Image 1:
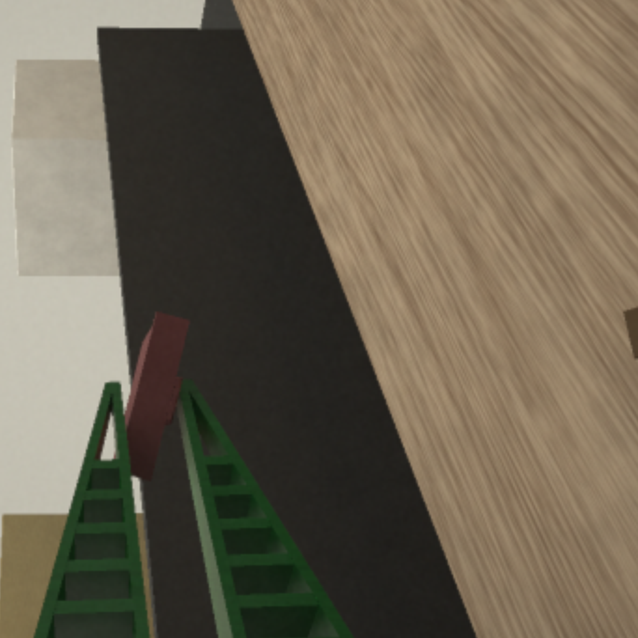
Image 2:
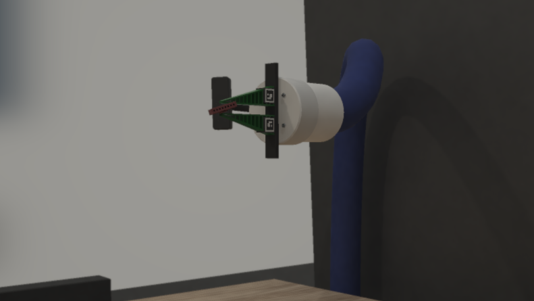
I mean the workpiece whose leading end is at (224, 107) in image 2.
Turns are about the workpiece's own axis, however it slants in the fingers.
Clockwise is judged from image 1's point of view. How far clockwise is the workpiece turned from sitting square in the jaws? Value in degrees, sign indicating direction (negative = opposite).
17
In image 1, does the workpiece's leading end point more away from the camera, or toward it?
away
